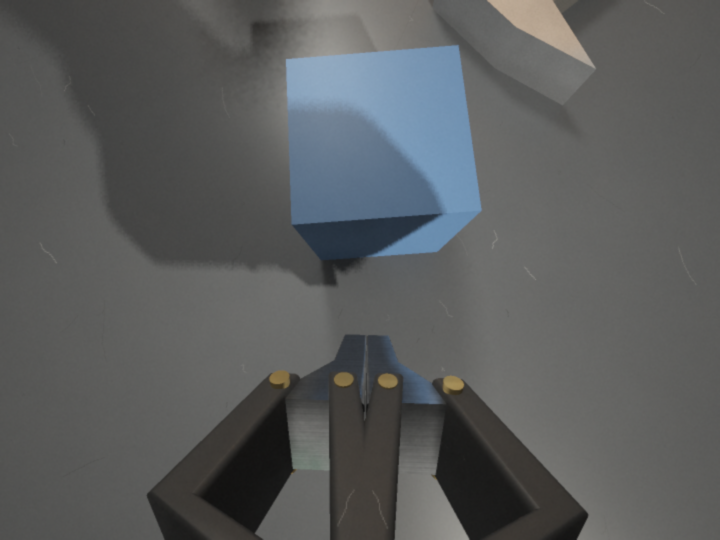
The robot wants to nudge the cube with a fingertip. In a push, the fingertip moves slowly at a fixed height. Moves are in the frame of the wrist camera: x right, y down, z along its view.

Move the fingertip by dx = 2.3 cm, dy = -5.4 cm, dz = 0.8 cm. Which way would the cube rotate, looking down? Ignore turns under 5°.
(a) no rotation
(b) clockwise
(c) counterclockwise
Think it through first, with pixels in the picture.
The push goes from [366, 366] to [431, 203].
In the picture, it goes mostly up.
The center of mass is at [376, 174]. Projected to the push's height, it's at [376, 159].
The push's line passes right of the center of mass.
Pushing up, right of the center of mass, turns it counterclockwise.
Answer: c

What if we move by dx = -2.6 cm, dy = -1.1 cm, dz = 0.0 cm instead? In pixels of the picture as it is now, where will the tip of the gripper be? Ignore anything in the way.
[285, 333]

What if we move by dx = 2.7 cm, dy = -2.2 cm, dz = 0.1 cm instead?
[450, 296]

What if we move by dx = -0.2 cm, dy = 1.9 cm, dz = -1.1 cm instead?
[359, 443]

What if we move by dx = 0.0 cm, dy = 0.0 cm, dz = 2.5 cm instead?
[364, 345]

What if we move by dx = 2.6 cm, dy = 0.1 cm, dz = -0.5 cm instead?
[452, 373]
